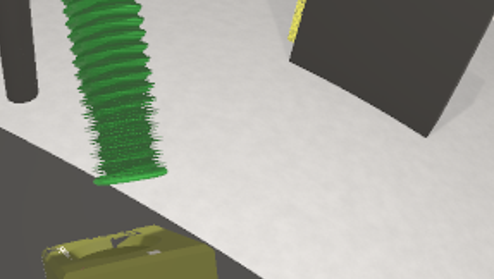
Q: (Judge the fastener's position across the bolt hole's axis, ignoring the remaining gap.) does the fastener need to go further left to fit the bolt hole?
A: yes
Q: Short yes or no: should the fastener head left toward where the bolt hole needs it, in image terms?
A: Yes
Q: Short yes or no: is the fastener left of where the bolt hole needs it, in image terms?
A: No
